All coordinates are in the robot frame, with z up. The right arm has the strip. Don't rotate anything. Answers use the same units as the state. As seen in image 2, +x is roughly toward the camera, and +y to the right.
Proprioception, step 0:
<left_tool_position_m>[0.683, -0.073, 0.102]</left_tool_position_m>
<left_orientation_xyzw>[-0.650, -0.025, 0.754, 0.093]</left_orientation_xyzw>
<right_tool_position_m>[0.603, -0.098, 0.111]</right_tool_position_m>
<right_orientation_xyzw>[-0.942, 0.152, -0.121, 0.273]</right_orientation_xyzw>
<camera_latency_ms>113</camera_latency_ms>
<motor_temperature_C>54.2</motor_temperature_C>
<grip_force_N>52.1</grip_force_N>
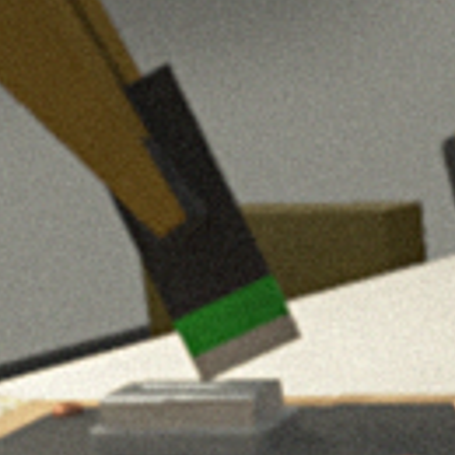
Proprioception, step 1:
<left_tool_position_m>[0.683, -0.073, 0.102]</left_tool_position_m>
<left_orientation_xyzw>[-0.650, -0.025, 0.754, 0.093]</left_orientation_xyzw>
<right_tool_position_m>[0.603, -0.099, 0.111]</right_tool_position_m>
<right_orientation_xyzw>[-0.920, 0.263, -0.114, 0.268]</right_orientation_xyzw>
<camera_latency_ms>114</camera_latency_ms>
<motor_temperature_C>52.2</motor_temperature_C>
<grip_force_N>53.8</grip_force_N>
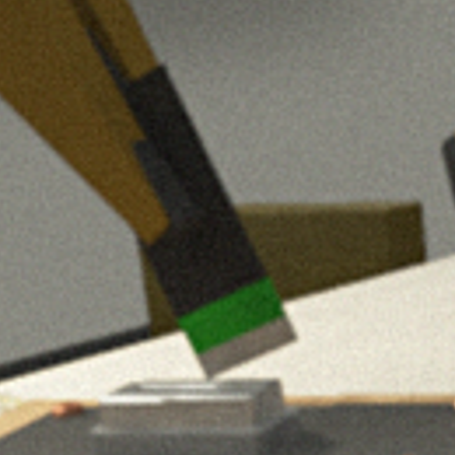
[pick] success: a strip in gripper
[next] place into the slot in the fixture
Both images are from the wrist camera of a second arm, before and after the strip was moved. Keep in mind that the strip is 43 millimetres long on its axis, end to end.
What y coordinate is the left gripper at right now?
-0.073 m
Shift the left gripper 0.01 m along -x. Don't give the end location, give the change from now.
[-0.010, 0.000, 0.000]
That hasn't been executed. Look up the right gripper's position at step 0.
[0.603, -0.098, 0.111]
